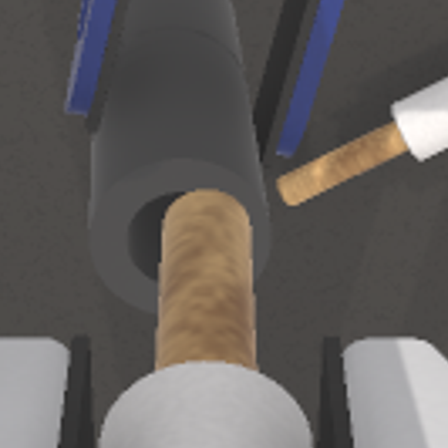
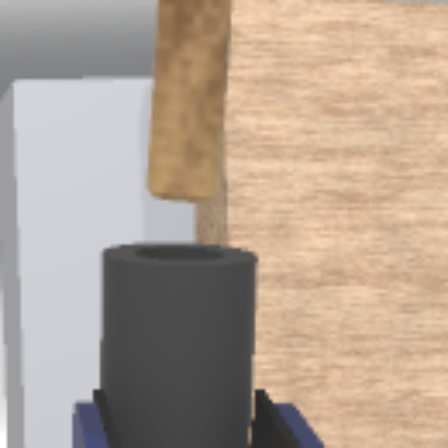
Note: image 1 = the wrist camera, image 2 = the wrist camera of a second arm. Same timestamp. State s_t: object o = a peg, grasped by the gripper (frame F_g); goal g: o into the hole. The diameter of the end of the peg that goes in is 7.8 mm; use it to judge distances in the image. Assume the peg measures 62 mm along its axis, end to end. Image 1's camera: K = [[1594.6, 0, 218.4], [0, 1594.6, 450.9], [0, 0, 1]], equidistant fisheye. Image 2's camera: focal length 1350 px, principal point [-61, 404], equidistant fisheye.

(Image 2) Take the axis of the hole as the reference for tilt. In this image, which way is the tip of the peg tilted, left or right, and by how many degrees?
Left, 3.3 degrees

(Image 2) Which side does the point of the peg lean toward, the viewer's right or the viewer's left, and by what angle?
The viewer's left, 3.3°

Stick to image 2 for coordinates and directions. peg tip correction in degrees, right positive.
3.3

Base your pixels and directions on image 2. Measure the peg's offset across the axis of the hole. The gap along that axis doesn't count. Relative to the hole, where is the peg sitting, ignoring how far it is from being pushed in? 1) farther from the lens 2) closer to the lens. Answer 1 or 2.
2

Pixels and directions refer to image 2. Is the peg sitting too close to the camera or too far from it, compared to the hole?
Too close

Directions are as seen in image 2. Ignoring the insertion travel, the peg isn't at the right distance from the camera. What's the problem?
It's too close to the camera.
